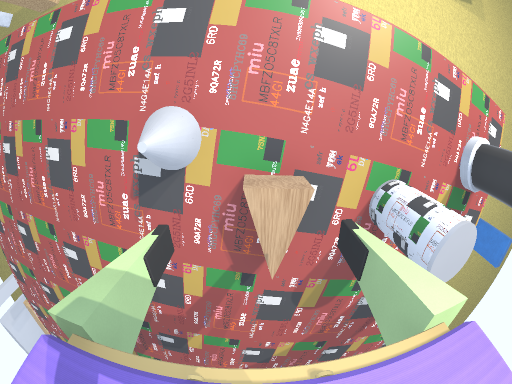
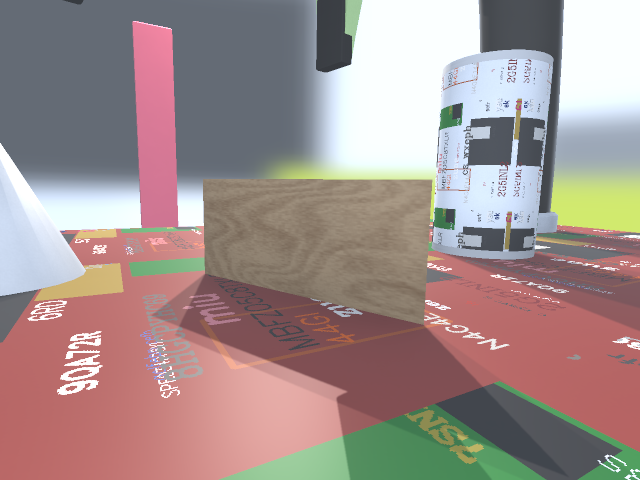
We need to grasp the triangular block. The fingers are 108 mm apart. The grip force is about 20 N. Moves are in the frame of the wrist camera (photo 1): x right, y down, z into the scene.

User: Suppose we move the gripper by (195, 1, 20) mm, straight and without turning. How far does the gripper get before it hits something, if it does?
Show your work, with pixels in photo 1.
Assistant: Path of the gripper's tip: (255, 238) to (450, 221)
Height above the table: 104 mm to 89 mm
After 81 mm, a finger hits the can at (440, 249).
Answer: About 81 mm

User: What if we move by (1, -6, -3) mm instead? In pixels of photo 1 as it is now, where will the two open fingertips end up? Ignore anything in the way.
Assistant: (170, 230) and (341, 225)

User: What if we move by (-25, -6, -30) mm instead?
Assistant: (112, 234) and (314, 234)

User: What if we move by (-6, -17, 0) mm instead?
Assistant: (162, 212) and (331, 208)

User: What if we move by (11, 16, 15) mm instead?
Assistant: (195, 256) and (344, 249)
